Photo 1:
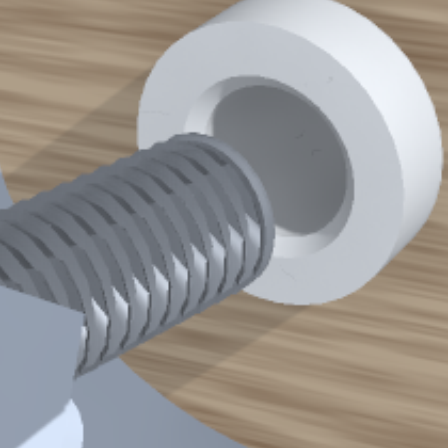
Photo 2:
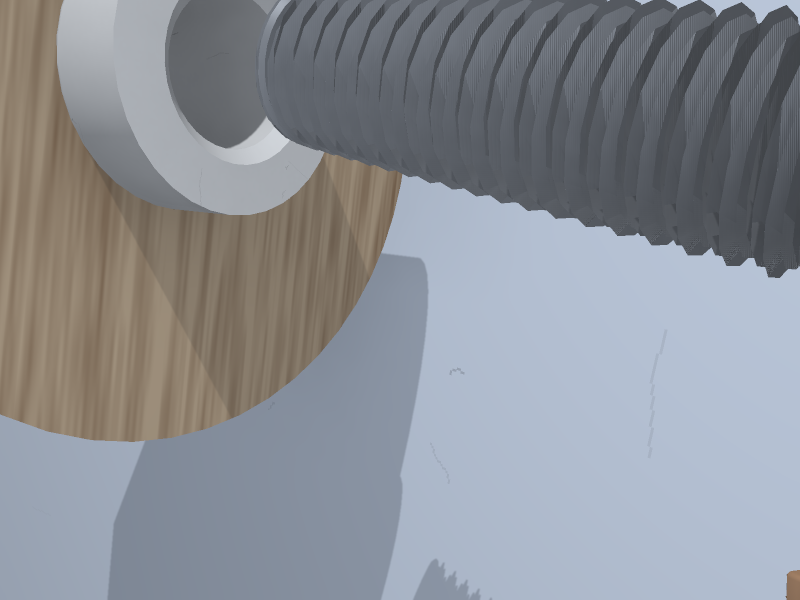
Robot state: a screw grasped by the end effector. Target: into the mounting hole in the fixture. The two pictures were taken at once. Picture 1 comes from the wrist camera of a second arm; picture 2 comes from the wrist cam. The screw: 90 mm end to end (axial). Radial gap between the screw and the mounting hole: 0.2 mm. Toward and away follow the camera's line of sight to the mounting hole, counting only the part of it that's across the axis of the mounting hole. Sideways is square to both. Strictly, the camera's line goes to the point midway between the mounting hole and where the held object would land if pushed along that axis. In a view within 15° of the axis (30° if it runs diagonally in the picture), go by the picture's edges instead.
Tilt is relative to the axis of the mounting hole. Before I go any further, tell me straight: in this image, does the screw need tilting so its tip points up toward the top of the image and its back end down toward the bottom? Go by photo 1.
Yes
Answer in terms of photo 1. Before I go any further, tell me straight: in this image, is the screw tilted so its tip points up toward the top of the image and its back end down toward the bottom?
No
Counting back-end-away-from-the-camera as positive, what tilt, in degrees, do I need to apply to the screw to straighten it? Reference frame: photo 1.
-5 degrees
